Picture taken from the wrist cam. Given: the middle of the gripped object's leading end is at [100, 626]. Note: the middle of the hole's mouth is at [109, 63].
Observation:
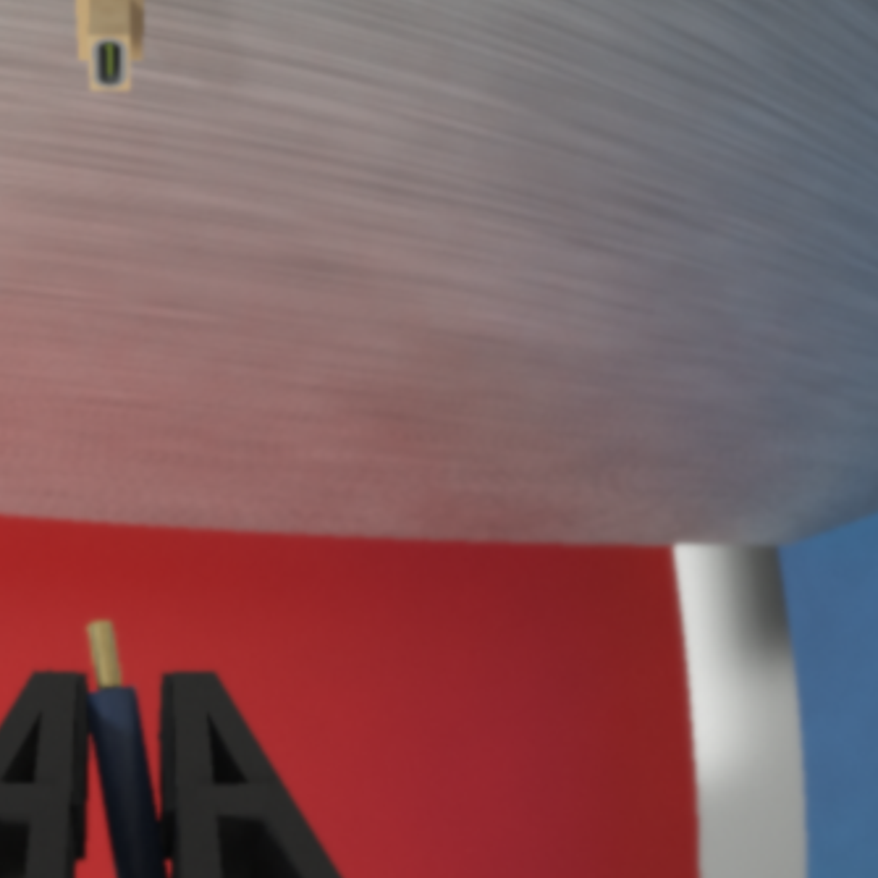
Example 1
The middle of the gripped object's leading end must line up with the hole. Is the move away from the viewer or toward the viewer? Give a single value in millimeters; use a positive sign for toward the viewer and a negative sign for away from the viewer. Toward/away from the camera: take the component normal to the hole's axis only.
-0.2
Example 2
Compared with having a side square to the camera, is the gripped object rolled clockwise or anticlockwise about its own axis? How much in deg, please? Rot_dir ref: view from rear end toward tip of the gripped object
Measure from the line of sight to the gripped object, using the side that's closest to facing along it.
0°
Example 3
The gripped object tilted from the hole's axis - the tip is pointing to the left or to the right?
Left
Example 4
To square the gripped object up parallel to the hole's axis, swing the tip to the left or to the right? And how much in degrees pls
10° right
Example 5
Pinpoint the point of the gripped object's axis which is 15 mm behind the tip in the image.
[123, 766]
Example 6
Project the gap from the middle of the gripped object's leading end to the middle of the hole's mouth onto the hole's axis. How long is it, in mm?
77.0 mm
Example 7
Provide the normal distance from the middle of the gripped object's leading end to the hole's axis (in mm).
0.2
